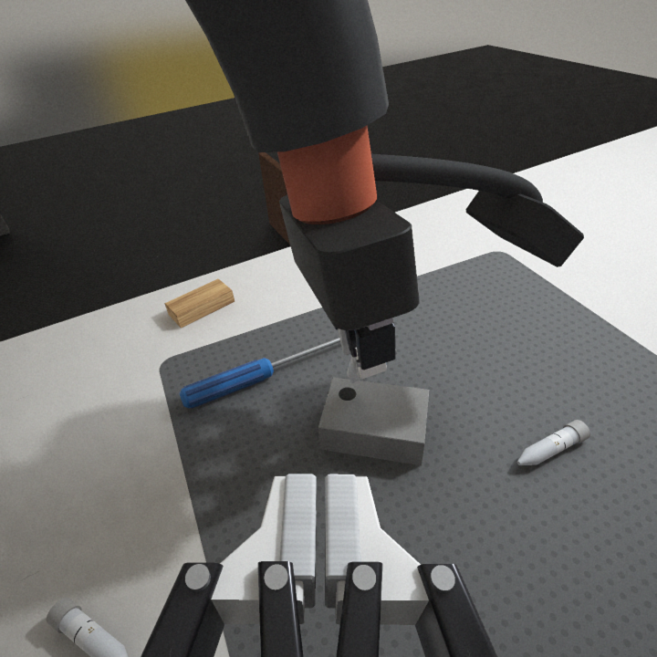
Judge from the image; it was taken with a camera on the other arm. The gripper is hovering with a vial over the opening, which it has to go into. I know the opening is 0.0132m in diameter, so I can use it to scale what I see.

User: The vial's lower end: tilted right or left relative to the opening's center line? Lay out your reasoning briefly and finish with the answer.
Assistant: Lower end at [352, 381]
10 mm back along its center line: [354, 374]
If it were straight, that would be at [352, 372]
The difference has a component of 2.6 px right
At about 1.37 px/mm, that's 2.6 / 1.37 = 1.9 mm
Its rear end leans asin(1.9 / 10) = 11° that way, so its lower end points left
So: left

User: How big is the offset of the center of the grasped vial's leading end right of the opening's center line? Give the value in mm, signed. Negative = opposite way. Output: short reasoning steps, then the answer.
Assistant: Lower end at [352, 381], opening at [347, 393]
Gap along the axis ≈ 6.4 mm
Pushed straight in, it lands at [352, 387]
Its miss has a component of 5.6 px right
Scale that way ≈ 1.33 px/mm
Offset = 5.6 / 1.33 = 4.2 mm
So: 4.2

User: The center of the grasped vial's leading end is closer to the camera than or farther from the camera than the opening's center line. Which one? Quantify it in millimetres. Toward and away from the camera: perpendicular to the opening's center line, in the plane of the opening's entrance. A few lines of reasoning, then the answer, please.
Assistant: Lower end at [352, 381], opening at [347, 393]
Gap along the axis ≈ 6.4 mm
Pushed straight in, it lands at [352, 387]
Its miss has a component of 6.7 px farther from the camera
Scale that way ≈ 1.01 px/mm
Offset = 6.7 / 1.01 = 6.6 mm
So: farther, 6.6 mm

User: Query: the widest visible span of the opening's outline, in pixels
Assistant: 18 px

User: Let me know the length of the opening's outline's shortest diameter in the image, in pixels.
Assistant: 13 px

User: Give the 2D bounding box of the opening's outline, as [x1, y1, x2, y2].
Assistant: [338, 387, 356, 400]

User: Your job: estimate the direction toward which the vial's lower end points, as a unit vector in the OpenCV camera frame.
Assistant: [-0.12, 0.59, 0.80]
